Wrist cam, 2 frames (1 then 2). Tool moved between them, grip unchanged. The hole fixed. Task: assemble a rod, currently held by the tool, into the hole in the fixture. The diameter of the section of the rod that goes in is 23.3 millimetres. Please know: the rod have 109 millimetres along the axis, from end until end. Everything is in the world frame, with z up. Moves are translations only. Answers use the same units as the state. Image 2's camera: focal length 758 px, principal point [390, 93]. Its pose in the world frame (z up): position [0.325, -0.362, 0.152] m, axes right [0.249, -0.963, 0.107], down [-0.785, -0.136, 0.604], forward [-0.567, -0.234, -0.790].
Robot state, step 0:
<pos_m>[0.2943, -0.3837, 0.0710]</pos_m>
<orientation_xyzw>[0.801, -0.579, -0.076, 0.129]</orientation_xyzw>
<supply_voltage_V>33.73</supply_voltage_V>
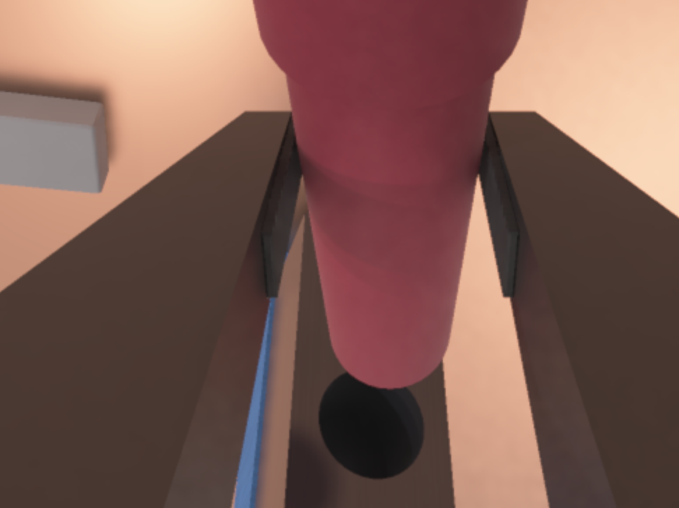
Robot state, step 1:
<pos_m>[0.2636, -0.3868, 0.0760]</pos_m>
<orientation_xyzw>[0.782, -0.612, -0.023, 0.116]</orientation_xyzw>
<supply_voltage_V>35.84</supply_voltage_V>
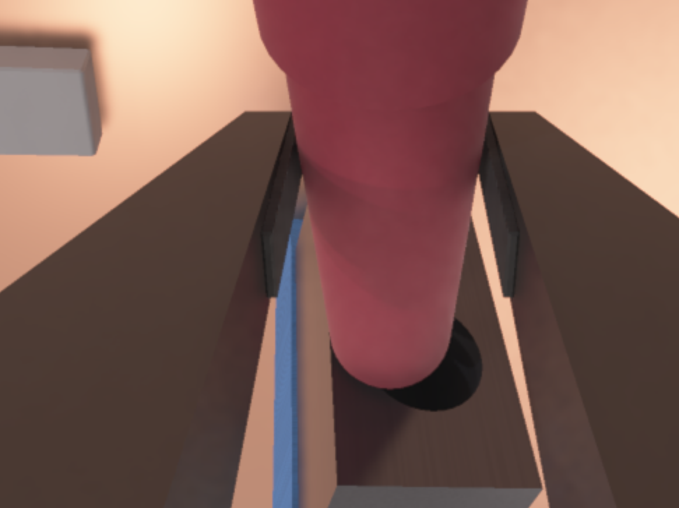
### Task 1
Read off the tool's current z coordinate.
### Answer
0.0760 m
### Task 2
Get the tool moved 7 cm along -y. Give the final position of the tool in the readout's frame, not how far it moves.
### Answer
[0.2636, -0.4568, 0.0760]
